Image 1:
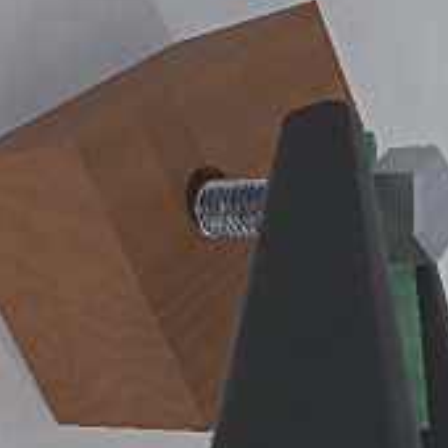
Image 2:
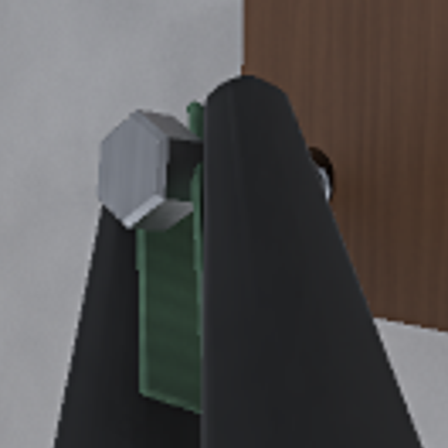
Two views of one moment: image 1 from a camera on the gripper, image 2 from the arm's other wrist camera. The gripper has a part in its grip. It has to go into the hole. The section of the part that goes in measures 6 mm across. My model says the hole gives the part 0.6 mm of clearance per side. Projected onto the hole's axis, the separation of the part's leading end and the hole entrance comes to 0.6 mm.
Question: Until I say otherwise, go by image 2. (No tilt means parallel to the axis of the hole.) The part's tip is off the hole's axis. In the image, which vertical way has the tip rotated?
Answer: Down
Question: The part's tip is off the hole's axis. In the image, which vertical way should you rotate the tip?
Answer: Up
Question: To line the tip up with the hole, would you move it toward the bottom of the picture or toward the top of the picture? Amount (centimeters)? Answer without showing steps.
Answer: 0.12 cm up
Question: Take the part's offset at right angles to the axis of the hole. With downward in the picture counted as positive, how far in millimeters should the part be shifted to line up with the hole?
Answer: -1.2 mm
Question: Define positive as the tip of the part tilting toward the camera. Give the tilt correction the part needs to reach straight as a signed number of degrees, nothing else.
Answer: 9
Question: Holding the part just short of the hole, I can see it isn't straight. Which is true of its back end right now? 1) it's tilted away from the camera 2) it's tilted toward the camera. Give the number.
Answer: 2
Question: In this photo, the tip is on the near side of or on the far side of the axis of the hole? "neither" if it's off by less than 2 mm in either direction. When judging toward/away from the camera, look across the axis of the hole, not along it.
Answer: neither
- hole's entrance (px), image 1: (211, 199)
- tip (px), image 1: (210, 208)
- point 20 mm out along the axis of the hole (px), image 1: (365, 175)
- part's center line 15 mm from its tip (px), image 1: (338, 206)
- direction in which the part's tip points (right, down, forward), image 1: [-0.85, 0.01, 0.52]
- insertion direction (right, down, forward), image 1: [-0.76, 0.11, 0.64]
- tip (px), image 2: (310, 192)
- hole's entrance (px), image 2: (311, 181)
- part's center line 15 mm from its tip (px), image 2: (210, 179)
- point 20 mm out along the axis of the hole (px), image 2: (154, 180)
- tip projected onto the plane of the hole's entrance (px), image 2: (314, 192)
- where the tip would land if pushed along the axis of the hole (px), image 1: (206, 209)
